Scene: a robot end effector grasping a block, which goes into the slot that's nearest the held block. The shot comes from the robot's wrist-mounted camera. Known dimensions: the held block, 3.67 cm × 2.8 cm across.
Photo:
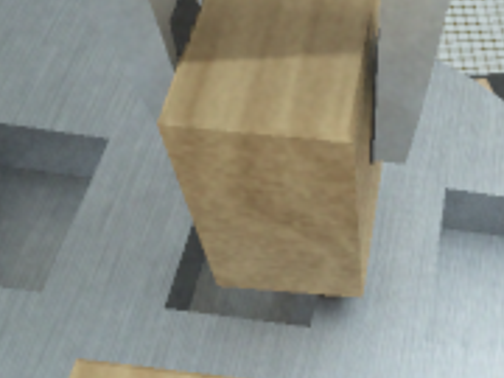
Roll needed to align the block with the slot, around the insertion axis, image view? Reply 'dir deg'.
cw 1.8
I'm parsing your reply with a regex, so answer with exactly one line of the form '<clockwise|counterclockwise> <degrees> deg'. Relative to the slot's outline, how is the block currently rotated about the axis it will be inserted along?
counterclockwise 1.8 deg
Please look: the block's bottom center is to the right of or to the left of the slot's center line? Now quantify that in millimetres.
9.9 mm right
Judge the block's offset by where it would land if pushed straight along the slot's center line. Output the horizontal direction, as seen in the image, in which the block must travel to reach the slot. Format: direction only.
left
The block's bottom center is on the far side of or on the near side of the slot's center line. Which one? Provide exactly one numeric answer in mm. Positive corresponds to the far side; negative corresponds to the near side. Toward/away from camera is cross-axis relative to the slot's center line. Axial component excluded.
0.0
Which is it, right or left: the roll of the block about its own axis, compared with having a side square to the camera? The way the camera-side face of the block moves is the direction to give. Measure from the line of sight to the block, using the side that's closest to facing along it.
left
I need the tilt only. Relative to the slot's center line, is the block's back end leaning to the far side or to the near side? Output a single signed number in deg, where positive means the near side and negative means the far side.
-0.9
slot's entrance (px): x=260, y=236
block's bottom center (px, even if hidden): x=307, y=213
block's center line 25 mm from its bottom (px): x=296, y=143
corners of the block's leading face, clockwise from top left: x=261, y=140, x=380, y=151, x=359, y=295, x=223, y=284
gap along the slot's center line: 6.9 mm
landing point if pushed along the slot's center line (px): x=308, y=229
